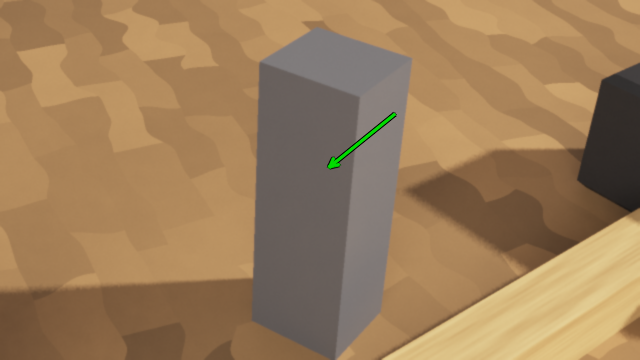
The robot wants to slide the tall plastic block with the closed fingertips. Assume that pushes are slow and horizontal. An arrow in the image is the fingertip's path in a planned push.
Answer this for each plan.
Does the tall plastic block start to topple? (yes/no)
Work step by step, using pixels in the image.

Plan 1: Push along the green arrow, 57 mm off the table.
Center of mass: (326, 199)
Path: (394, 114) to (329, 166)
The push is 57 mm up, and the edge of the base is 14 mm past the center of mass.
Tipping takes table friction over about 0.2, and most tables have more.
Answer: yes
